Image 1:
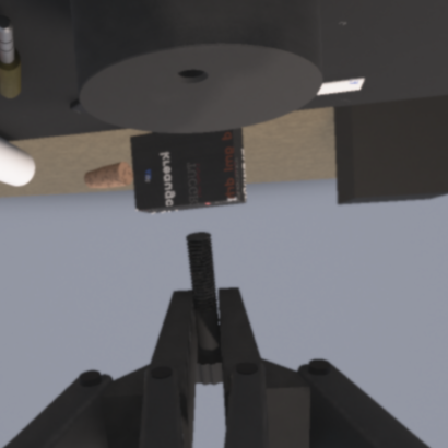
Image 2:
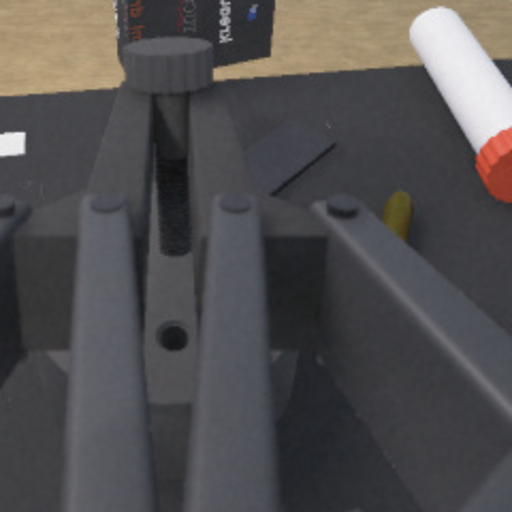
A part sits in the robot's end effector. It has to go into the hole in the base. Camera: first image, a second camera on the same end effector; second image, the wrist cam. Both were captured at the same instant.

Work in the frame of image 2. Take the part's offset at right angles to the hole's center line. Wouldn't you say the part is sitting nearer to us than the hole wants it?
Yes
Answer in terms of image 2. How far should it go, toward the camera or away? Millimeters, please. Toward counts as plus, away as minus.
-13.6 mm
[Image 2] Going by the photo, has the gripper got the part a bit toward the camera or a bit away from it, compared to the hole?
A bit toward the camera, 13.6 mm.
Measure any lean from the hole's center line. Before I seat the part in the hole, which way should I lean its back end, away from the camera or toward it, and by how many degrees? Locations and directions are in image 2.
Toward the camera, by 19.9 degrees.
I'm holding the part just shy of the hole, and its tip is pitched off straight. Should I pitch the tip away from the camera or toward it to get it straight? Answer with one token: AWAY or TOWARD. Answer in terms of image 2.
AWAY
